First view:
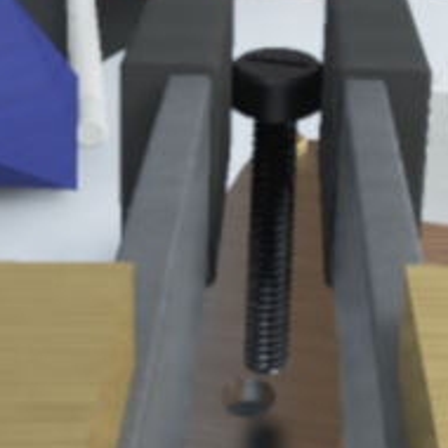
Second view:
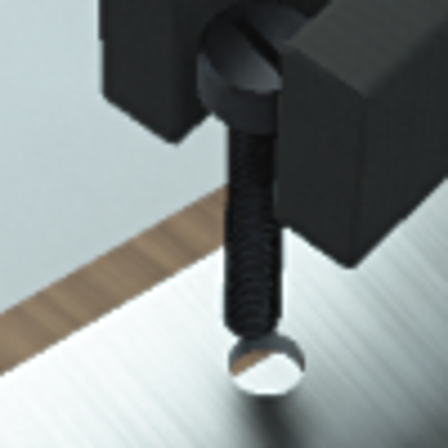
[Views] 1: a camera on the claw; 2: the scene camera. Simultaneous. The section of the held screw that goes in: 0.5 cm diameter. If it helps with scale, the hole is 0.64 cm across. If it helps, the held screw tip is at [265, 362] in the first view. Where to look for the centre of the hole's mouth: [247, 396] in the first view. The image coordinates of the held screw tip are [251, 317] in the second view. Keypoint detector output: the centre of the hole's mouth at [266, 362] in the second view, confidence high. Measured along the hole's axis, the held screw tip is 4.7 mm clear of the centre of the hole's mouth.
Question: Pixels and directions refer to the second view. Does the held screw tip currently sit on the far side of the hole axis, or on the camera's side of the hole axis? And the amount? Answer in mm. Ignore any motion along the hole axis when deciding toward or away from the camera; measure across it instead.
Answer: far side, 1.3 mm
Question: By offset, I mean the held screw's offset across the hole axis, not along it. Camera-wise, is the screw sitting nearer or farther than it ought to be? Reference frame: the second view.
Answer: farther
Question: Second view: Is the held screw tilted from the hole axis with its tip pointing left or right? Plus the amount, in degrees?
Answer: right, 0.2°
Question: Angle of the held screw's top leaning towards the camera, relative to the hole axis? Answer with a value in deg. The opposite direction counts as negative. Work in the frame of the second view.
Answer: -0.1
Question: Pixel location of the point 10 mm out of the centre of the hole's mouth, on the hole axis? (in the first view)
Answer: [249, 319]
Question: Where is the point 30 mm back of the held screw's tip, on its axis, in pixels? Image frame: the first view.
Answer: [275, 113]
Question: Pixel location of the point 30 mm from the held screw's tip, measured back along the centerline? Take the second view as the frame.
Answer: [260, 93]
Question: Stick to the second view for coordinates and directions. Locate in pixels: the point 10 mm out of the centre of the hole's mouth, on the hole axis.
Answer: [269, 294]
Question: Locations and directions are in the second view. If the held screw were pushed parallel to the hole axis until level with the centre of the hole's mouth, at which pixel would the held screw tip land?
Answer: [250, 348]
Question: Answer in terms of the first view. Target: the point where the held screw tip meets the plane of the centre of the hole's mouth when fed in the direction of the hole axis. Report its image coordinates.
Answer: [264, 398]
